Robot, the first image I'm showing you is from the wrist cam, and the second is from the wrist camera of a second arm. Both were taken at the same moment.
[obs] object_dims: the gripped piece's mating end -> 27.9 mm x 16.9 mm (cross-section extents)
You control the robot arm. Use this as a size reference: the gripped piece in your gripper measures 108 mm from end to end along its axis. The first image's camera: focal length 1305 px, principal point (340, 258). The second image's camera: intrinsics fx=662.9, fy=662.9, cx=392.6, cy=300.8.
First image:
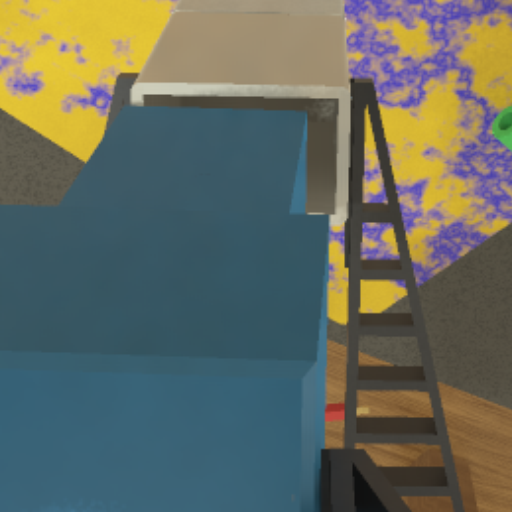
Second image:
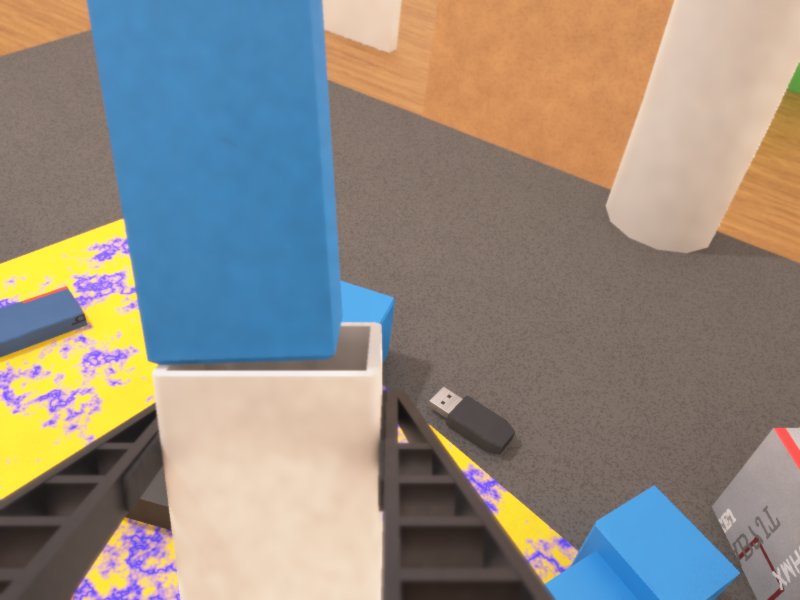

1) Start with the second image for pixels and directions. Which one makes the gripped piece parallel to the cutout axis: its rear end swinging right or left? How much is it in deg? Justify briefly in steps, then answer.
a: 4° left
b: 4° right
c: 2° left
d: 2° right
Tip at (253, 343)
30 mm back along its center line: (231, 155)
If it were straight, that would be at (239, 154)
The difference has a component of 7.6 px left
At about 6.97 px/mm, that's 7.6 / 6.97 = 1.1 mm
Its rear end leans asin(1.1 / 30) = 2° that way, so its tip points right
=> d
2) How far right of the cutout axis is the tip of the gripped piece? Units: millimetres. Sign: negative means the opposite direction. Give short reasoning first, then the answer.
Tip at (253, 343), cutout at (276, 346)
Gap along the axis ≈ 0.7 mm
Pushed straight in, it lands at (253, 347)
Its miss has a component of 23.5 px left
Scale that way ≈ 6.28 px/mm
Offset = 23.5 / 6.28 = 3.7 mm
=> -3.7
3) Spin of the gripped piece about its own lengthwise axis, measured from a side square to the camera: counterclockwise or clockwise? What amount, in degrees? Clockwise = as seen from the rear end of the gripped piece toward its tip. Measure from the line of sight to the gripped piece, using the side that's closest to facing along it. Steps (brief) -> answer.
Across its tip, its midline runs from (174, 346) to (332, 341)
Square to the camera, that would run from (170, 353) to (331, 334)
So it's rolled about 14° clockwise
=> Clockwise, 14°
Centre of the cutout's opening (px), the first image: (241, 155)
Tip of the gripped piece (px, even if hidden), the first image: (216, 158)
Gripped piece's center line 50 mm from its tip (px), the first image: (170, 287)
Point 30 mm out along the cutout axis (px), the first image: (228, 222)
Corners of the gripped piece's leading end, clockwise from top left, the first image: (133, 111), (299, 116), (298, 205), (136, 200)
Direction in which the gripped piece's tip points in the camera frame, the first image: [0.02, -0.38, 0.92]
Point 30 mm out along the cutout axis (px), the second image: (265, 158)
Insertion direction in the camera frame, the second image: [0.00, 0.95, 0.32]
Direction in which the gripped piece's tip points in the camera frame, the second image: [0.04, 0.95, 0.32]
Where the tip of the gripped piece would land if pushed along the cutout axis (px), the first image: (217, 157)
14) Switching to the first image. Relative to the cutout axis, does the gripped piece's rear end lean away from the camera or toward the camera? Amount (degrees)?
Away, 1°
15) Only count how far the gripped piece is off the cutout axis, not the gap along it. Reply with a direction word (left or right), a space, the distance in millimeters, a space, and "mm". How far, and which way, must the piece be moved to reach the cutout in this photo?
right 3.6 mm
